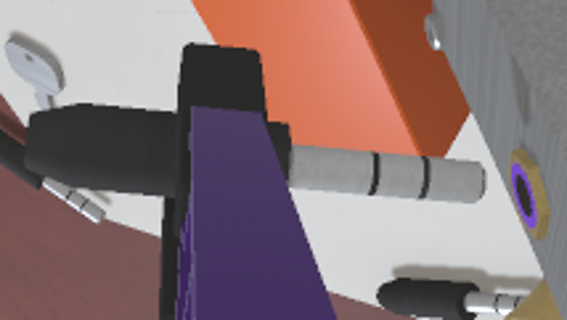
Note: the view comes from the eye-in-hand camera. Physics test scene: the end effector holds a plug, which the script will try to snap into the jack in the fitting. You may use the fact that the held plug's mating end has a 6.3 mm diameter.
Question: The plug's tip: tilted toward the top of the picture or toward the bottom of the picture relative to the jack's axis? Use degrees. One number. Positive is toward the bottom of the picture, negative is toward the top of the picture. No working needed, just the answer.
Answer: 19
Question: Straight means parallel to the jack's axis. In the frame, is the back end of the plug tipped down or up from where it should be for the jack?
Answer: up
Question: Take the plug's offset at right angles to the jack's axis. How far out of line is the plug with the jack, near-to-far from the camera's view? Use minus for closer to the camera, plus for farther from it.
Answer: -2.4 mm
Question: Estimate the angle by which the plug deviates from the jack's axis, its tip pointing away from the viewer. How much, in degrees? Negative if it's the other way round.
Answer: 8
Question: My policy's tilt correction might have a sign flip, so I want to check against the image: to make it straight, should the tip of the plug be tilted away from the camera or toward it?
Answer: The tip should be tilted toward the camera.
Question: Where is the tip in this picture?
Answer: [481, 183]
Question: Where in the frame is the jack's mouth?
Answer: [523, 195]
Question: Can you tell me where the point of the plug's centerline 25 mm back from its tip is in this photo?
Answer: [317, 168]
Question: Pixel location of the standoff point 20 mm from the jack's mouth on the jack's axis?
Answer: [399, 231]
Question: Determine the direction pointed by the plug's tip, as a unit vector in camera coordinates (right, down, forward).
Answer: [0.99, 0.10, 0.08]
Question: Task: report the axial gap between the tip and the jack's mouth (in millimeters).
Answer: 6.4
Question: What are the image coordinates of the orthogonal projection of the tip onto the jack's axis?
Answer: [484, 207]
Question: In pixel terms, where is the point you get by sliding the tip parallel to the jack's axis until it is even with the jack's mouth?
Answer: [521, 171]
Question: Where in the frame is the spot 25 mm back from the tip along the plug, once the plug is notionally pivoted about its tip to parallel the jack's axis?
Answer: [320, 228]
